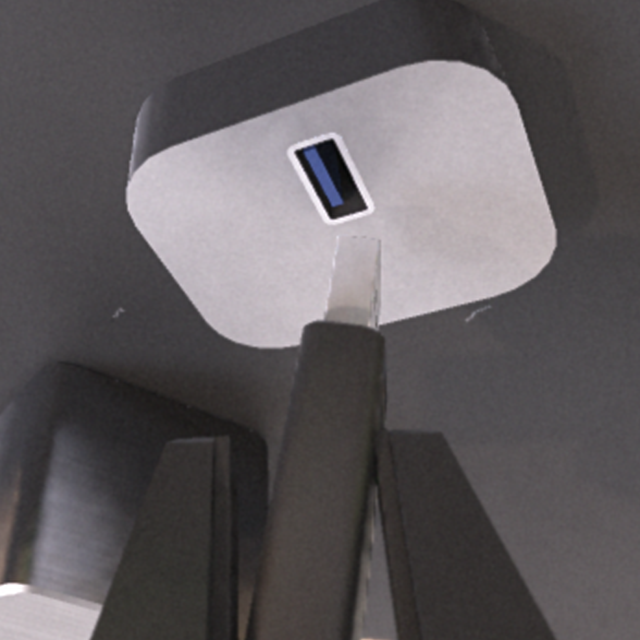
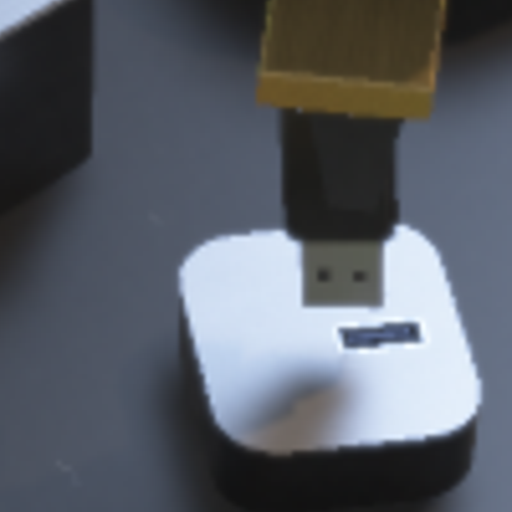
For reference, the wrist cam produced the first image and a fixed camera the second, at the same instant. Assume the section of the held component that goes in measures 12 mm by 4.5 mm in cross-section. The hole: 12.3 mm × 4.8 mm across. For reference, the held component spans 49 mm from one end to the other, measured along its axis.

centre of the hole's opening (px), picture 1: (332, 180)
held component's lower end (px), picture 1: (360, 267)
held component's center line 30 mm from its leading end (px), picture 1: (321, 541)
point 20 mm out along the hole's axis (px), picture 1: (350, 319)
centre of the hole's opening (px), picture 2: (380, 335)
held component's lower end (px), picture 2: (343, 301)
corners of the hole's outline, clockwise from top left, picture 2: (337, 328), (417, 319), (424, 342), (343, 351)
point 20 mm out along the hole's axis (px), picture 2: (388, 239)
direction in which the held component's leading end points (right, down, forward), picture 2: [0.06, 0.85, 0.52]
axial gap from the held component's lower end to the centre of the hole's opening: 8.5 mm
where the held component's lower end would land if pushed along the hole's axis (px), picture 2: (341, 341)
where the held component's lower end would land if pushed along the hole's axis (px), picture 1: (352, 214)
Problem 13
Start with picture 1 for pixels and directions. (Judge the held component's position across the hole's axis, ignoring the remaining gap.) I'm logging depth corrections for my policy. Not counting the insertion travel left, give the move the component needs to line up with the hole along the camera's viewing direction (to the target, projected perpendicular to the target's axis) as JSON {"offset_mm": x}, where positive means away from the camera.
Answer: {"offset_mm": -5.9}
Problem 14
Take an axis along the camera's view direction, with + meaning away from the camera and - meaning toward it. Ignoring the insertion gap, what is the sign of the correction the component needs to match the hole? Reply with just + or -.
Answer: -
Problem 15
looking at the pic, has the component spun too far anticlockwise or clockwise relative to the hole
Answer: clockwise
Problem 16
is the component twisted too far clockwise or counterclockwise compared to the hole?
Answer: clockwise
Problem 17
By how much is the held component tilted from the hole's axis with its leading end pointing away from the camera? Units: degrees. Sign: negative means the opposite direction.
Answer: -5
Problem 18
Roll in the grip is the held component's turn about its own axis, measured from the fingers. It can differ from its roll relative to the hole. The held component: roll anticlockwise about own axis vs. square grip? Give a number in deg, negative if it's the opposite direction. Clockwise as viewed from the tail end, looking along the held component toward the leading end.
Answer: 1
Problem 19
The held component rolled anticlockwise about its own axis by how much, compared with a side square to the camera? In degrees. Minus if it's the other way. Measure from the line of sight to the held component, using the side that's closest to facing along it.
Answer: 6
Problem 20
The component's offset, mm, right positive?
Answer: 1.8 mm
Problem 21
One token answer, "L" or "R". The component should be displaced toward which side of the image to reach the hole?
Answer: L
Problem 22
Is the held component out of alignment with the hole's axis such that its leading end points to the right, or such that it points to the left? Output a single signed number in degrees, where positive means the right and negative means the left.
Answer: 14
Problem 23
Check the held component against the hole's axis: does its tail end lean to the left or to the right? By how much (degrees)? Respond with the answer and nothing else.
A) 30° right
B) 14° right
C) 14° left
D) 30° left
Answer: C
